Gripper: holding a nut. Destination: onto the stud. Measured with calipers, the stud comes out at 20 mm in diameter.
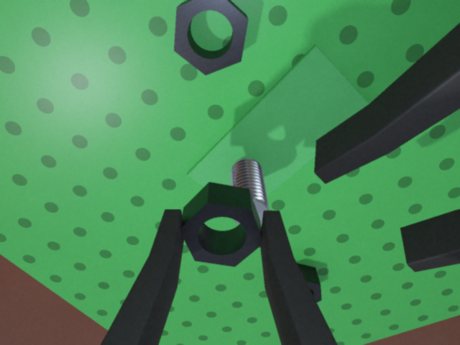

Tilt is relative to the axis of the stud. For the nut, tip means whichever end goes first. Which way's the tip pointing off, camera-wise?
Away from the camera.
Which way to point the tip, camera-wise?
Toward the camera.
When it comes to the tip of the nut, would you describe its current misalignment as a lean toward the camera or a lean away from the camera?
Away
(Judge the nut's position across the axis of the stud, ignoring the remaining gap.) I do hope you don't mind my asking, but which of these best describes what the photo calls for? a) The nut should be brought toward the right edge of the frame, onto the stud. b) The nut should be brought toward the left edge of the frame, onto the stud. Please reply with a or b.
a
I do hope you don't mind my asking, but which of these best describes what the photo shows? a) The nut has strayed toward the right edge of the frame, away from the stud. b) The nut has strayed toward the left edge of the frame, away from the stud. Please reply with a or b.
b
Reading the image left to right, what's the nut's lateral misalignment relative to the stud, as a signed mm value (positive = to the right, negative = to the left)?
-14.0 mm
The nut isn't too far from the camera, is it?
No, it isn't.
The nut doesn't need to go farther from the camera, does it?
Yes, it does.
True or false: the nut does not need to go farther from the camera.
False
